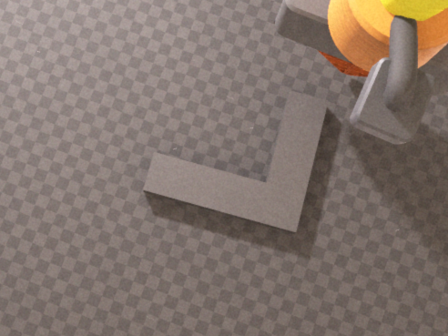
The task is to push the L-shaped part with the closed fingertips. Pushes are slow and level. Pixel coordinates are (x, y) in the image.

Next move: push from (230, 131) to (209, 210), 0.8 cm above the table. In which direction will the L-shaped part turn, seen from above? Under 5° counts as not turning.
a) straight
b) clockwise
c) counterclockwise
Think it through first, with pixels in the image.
In the image, it goes mostly down.
The center of mass is at (251, 173).
The push's line passes left of the center of mass.
Pushing down, left of the center of mass, turns it counterclockwise.
Answer: c
